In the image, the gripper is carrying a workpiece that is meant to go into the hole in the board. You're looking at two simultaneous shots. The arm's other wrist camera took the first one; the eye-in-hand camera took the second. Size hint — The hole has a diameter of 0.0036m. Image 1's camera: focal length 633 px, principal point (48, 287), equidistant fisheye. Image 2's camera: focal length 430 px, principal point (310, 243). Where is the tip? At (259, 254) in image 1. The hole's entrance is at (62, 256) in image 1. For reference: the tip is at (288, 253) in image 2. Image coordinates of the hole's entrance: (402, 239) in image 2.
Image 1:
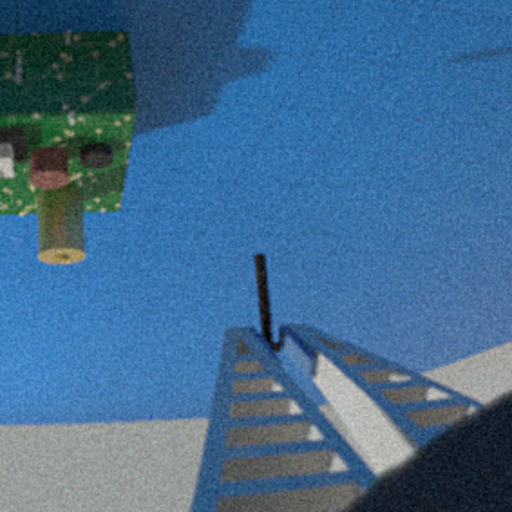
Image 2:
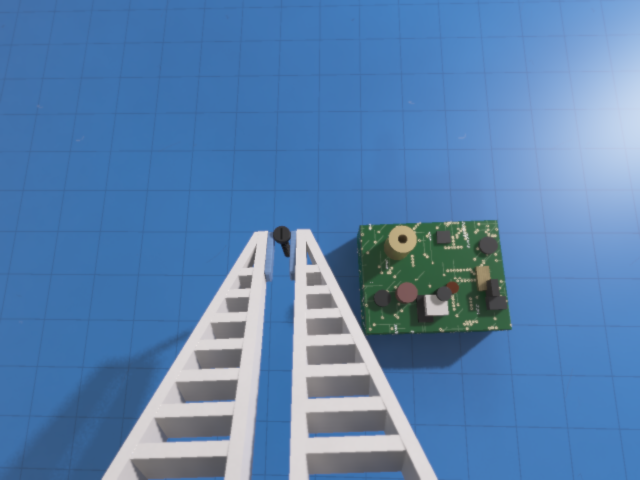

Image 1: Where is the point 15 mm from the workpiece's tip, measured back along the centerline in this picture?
(266, 323)
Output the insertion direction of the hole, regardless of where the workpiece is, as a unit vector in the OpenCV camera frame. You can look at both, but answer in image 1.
[-0.02, -0.96, 0.29]
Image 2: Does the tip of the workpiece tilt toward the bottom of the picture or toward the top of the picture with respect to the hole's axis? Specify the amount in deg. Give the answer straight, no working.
down, 5.8°
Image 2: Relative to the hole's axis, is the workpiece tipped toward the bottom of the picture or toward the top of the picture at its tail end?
up
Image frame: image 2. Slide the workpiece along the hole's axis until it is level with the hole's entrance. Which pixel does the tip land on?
(288, 255)
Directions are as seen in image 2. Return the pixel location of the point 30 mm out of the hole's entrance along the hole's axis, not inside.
(419, 215)
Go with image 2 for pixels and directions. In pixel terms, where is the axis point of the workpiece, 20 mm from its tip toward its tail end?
(282, 235)
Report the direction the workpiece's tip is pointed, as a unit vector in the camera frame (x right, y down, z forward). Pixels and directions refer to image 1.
[-0.03, -0.98, 0.20]
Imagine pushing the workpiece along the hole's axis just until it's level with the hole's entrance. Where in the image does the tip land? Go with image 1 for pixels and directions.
(258, 244)
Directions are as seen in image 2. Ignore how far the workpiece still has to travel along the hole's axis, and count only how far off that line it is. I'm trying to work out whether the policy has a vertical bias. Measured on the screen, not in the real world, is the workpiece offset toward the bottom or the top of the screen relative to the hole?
Bottom
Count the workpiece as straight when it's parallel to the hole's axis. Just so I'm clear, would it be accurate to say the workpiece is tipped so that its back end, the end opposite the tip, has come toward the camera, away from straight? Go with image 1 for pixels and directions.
No
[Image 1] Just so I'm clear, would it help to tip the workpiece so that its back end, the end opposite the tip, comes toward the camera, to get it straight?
Yes
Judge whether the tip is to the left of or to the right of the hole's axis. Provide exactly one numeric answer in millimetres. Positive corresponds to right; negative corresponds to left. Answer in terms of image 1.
43
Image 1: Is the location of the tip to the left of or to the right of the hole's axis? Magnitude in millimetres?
right, 43 mm
